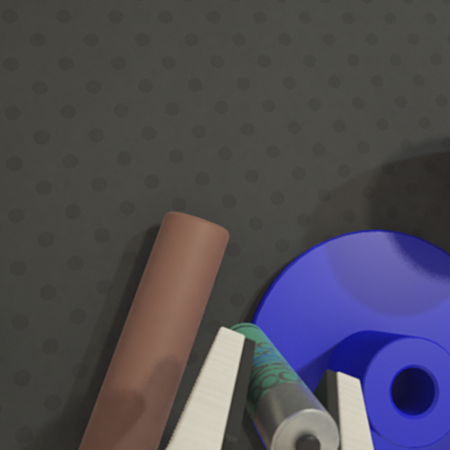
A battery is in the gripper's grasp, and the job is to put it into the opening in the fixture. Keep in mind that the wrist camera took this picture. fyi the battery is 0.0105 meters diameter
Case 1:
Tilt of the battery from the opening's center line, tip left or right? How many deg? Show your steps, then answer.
Tip at x=242, y=345
30 mm back along its center line: x=280, y=404
If it were straight, that would be at x=258, y=358
The difference has a component of 23.2 px right
At about 5.94 px/mm, that's 23.2 / 5.94 = 3.9 mm
Its rear end leans asin(3.9 / 30) = 7° that way, so its tip points left
Answer: left, 7°
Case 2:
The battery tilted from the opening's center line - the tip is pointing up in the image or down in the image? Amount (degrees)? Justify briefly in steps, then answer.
Tip at x=242, y=345
30 mm back along its center line: x=280, y=404
If it were straight, that would be at x=258, y=358
The difference has a component of 47.8 px down in the image
At about 6.18 px/mm, that's 47.8 / 6.18 = 7.7 mm
Its rear end leans asin(7.7 / 30) = 15° that way, so its tip points up in the image
Answer: up, 15°
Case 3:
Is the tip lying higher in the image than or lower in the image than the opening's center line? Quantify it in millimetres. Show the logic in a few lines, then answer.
Tip at x=242, y=345, opening at x=414, y=391
Gap along the axis ≈ 7.7 mm
Pushed straight in, it lands at x=239, y=343
Its miss has a component of 52.8 px up in the image
Scale that way ≈ 4.36 px/mm
Offset = 52.8 / 4.36 = 12.1 mm
Answer: higher, 12.1 mm
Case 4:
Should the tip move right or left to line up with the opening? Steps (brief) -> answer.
Tip at x=242, y=345, opening at x=414, y=391
Gap along the axis ≈ 7.7 mm
Pushed straight in, it lands at x=239, y=343
Its miss has a component of 174.9 px left
Scale that way ≈ 4.12 px/mm
Offset = 174.9 / 4.12 = 42.5 mm
Answer: right
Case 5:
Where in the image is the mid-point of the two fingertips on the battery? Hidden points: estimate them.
x=282, y=373
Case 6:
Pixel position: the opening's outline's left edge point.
x=392, y=392
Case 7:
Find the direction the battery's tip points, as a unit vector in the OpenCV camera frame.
[-0.33, -0.11, 0.94]
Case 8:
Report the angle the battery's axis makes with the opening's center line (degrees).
17°
